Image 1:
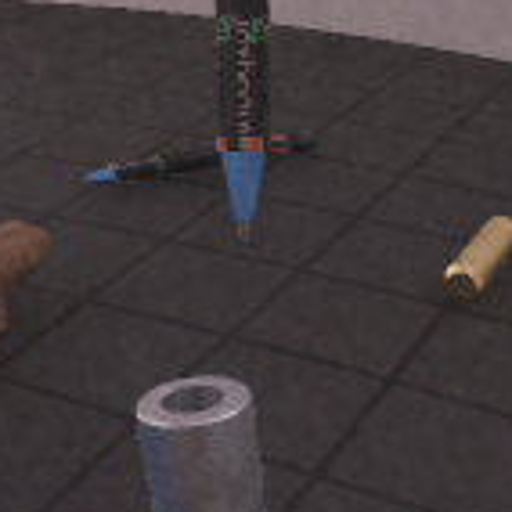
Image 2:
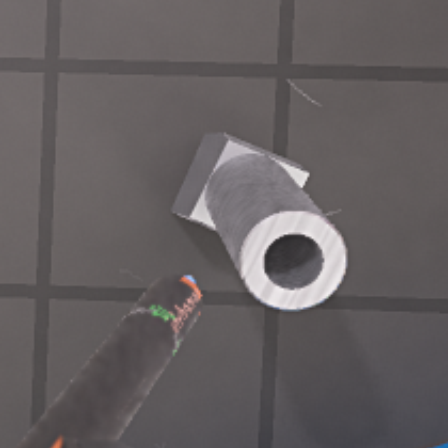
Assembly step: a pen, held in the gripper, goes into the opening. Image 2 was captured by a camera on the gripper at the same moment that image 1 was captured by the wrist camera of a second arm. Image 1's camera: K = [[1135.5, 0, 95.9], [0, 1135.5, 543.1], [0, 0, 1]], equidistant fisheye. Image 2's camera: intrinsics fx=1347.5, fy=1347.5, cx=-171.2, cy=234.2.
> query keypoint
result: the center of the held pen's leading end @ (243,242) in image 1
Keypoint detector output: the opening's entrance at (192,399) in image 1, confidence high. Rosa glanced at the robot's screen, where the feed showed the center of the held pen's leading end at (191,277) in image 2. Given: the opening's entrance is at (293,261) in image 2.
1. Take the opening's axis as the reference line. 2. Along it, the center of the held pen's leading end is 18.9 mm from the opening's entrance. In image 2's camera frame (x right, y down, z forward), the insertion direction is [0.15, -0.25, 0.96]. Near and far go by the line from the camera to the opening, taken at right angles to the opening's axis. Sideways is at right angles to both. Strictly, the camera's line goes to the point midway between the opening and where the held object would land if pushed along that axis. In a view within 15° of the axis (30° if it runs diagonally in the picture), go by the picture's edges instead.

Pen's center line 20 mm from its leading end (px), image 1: (243,116)
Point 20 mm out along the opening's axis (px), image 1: (172,274)
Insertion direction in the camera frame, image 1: [0.18, 0.85, 0.50]
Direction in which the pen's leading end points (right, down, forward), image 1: [0.01, 0.95, 0.30]
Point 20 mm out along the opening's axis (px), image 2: (315,295)
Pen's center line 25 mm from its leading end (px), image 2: (159,320)
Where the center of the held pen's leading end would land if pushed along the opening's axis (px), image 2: (179,247)
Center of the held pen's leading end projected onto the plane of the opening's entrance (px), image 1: (258,352)

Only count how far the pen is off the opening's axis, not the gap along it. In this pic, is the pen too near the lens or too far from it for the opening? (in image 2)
Too near

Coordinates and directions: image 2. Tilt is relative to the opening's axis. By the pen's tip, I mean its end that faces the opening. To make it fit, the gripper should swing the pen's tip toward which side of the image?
Left

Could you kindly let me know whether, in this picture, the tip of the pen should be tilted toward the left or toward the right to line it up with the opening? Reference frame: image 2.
The tip should be tilted toward the left.

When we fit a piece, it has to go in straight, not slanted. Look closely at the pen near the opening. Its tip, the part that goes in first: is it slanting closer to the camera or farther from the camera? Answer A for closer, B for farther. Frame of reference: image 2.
B

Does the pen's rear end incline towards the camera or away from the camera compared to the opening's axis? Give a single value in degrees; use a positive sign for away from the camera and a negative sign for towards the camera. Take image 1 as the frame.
14

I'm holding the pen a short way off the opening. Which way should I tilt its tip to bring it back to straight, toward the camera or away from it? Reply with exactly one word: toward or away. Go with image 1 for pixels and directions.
away

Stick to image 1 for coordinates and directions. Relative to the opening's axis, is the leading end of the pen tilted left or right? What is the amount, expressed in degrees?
9° left
